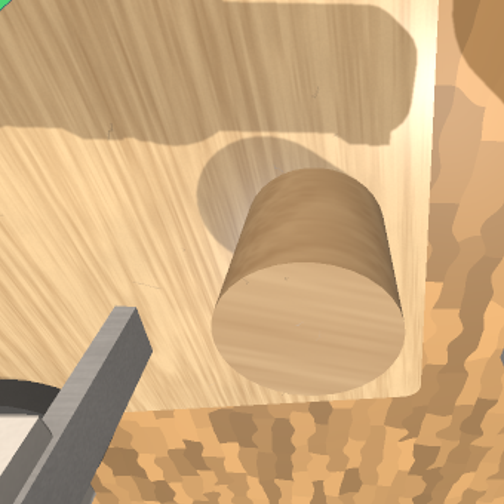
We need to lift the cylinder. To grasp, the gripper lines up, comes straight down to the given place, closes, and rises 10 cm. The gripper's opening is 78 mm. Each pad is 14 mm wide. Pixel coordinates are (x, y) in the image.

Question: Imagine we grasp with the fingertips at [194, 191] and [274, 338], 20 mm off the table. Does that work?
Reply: No
